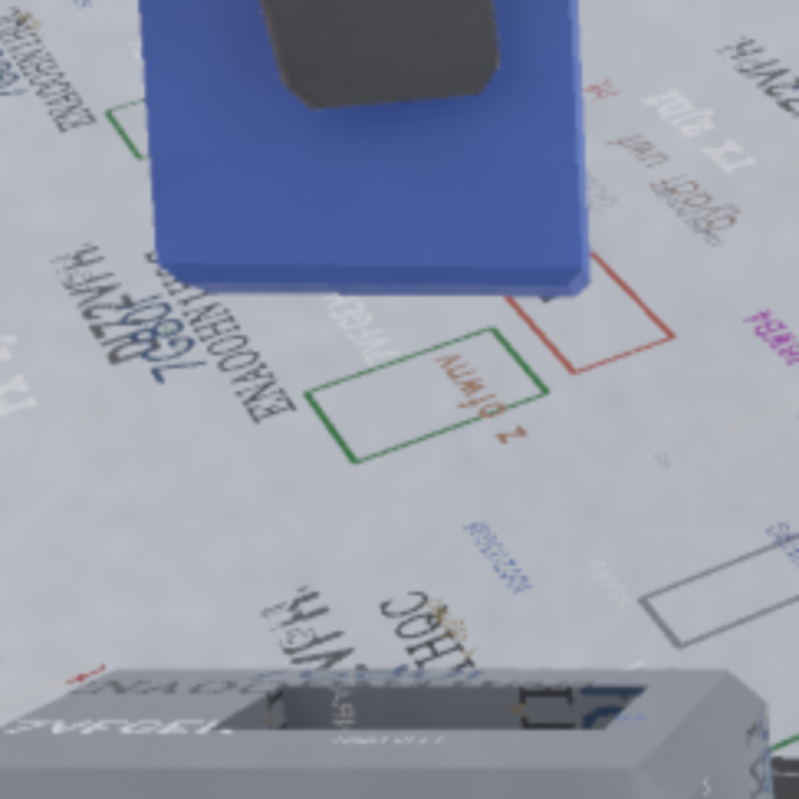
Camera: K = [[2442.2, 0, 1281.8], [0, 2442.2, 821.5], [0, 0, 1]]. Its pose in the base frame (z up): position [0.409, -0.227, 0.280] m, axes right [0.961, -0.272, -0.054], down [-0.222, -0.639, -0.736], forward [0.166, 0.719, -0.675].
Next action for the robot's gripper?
Tilt the held object's rear end 3° left and 9° to the near side, pivoting on its leading end. Roll it 13° clockwise, as seen from its rear end. Then guide it straight in.
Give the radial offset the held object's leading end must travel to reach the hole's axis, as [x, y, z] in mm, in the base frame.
[0.4, 0.1, -0.1]
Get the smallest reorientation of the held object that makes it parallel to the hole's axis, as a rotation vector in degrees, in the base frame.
[9, -2, -1]
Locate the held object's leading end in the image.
x=386, y=290
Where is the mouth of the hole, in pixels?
x=436, y=706
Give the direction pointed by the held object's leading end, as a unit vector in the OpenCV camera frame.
[0.01, 0.99, 0.14]
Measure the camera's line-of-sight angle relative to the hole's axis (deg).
77
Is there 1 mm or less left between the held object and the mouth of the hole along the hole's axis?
no
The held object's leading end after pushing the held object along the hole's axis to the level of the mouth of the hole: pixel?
x=429, y=707
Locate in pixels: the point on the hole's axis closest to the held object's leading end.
x=393, y=289
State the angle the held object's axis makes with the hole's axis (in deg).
9
